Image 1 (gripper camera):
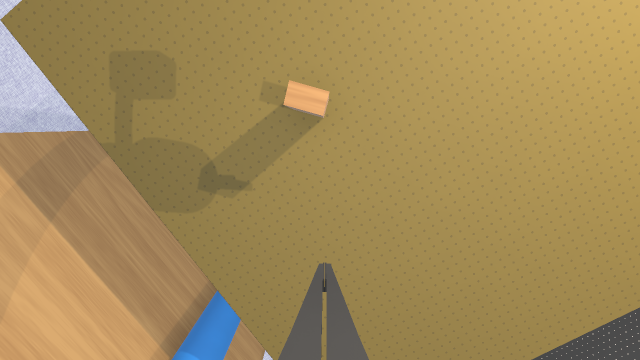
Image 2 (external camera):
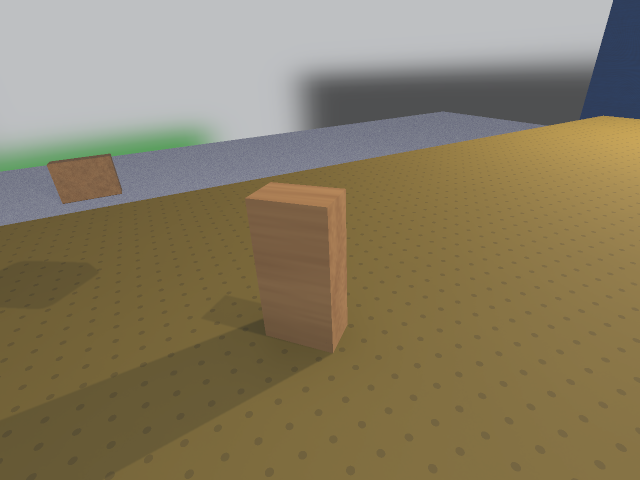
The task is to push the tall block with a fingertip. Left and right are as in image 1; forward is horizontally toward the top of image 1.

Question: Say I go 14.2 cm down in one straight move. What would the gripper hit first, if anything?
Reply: Nothing
